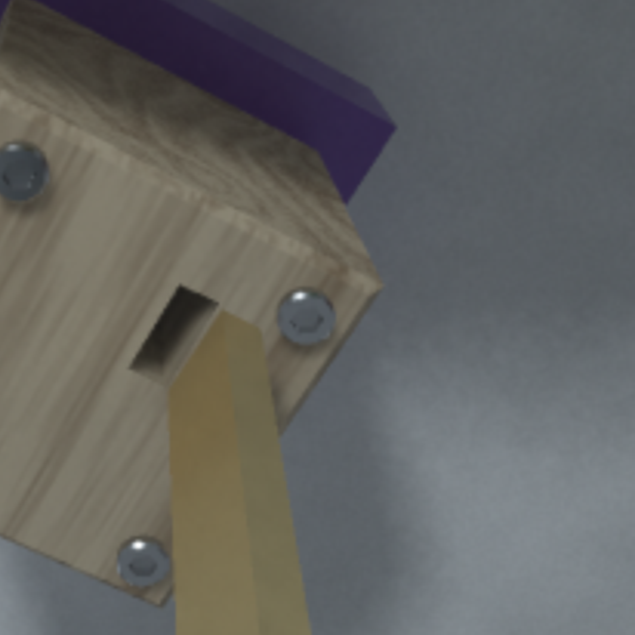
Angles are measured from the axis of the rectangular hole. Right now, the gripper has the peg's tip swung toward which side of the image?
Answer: Right

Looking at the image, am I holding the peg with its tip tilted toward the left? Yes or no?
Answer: No

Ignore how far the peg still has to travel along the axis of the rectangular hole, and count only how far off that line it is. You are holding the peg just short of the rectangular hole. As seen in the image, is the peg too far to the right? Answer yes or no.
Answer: Yes

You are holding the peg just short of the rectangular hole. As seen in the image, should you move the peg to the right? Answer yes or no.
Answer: No

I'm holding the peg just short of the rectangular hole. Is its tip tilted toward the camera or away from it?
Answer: Toward the camera.

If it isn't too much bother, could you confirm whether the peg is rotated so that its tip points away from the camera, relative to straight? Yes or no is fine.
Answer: No
